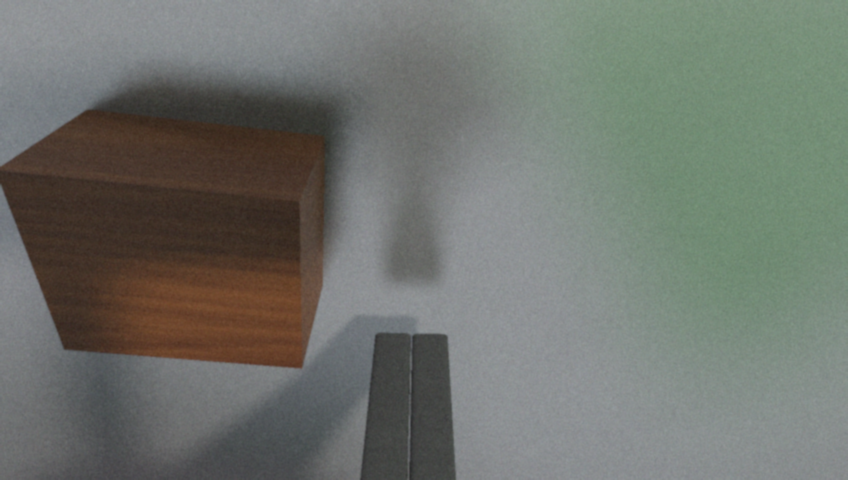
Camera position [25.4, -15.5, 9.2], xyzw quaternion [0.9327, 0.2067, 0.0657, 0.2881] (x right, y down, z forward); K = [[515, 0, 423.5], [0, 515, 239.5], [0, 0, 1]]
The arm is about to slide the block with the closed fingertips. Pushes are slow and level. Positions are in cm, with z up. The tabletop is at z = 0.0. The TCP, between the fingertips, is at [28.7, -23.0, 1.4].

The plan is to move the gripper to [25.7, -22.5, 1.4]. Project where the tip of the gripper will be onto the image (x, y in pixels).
[283, 288]

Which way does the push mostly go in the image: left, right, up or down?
left

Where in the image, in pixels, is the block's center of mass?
[196, 241]

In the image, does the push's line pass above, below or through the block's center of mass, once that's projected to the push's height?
Through it

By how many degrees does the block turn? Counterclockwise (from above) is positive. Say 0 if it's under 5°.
0

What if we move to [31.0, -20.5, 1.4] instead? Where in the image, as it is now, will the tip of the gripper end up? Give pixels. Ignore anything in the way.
[566, 304]
